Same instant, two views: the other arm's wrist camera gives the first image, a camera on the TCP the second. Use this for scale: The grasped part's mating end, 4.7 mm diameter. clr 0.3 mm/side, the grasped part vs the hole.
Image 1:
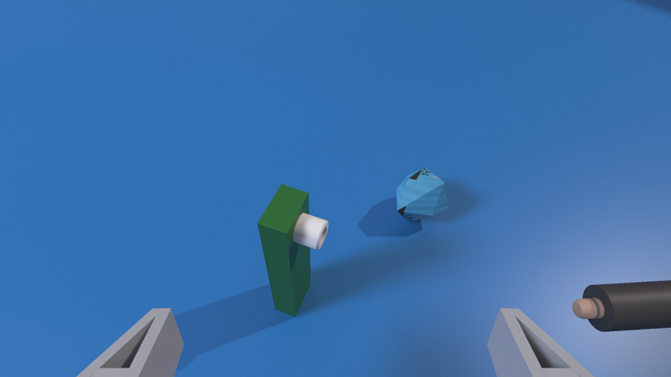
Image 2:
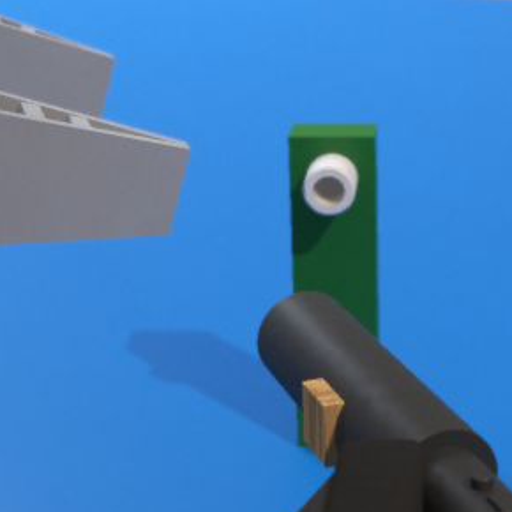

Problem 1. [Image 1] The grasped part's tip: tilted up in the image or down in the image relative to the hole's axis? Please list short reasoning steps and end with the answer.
Tip at (576, 309)
20 mm back along its center line: (657, 304)
If it were straight, that would be at (668, 340)
The difference has a component of 31.4 px up in the image
At about 4.26 px/mm, that's 31.4 / 4.26 = 7.4 mm
Its rear end leans asin(7.4 / 20) = 22° that way, so its tip points down in the image
=> Down
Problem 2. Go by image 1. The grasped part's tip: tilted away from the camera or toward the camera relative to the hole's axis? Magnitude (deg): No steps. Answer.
Toward, 11°
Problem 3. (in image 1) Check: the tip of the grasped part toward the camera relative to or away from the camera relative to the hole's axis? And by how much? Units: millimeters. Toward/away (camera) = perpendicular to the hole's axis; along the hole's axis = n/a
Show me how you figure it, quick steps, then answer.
Image 1: tip at (576, 309), hole at (323, 235)
Image 2: tip at (289, 321), hole at (328, 191)
Let g be the gap along the axis, d the offset away from image 1's camera, and s the offset downward in image 1
s ≈ -3.2 mm
In image 1 it looks 63.1 mm out along the axis: 0.98 g + 0.18 d = 63.1
In image 2 it looks -0.8 mm across the axis (right is positive): 0.72 d - 0.7 s = -0.8
Solving: g = 65.2 mm, d = -4.2 mm
=> Toward, 4.2 mm
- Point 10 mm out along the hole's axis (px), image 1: (357, 247)
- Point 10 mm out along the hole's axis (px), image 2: (323, 211)
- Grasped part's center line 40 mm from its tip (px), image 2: (423, 464)
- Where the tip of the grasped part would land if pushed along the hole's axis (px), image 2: (331, 160)
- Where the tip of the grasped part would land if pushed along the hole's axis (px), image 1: (324, 223)
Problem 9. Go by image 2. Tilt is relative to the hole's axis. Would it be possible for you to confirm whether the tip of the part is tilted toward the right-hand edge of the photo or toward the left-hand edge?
It is tilted toward the left-hand edge.
